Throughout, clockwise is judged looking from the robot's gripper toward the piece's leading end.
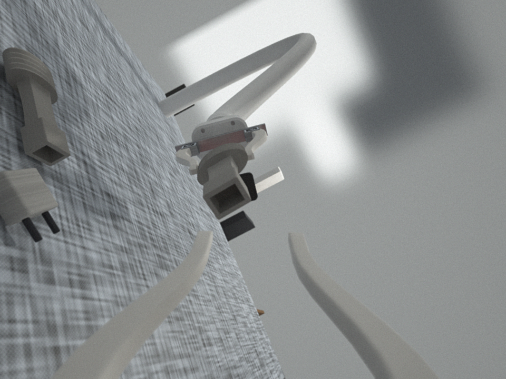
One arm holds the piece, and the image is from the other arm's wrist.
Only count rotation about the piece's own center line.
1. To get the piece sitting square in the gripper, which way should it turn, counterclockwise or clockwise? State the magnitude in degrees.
16 degrees counterclockwise
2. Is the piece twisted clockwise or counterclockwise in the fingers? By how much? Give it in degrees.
16 degrees clockwise
